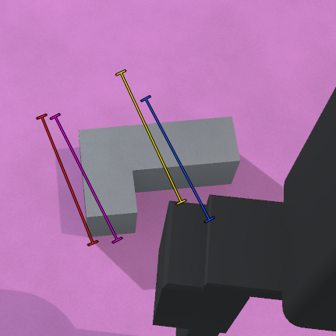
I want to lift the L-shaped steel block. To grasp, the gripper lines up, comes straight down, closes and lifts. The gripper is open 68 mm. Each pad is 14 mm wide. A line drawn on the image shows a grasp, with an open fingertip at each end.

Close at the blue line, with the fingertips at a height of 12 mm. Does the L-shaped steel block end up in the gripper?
Yes.
